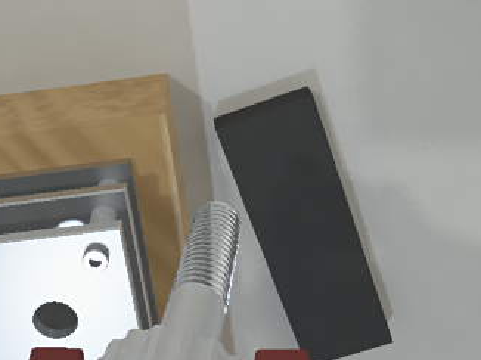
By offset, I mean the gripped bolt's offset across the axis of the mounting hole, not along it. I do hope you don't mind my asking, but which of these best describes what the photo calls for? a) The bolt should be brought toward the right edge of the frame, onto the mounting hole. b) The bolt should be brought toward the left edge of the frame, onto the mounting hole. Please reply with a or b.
b

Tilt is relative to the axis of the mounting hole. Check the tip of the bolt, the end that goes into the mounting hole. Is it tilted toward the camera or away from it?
Toward the camera

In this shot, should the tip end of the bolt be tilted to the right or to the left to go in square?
It should be tilted to the left.

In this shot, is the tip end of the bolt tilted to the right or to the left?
It's tilted to the right.

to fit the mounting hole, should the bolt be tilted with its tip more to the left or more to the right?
left

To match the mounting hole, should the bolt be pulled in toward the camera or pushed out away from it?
Pushed out

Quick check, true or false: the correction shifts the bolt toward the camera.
False
